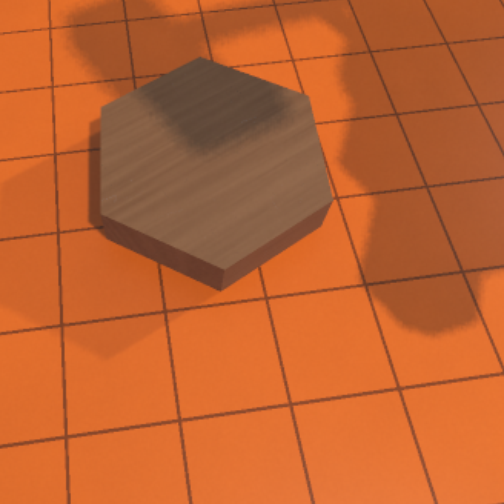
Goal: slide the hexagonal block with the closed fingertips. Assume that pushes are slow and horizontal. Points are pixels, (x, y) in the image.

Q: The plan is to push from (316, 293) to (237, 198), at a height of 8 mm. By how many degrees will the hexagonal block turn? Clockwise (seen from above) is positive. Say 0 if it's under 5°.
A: 0
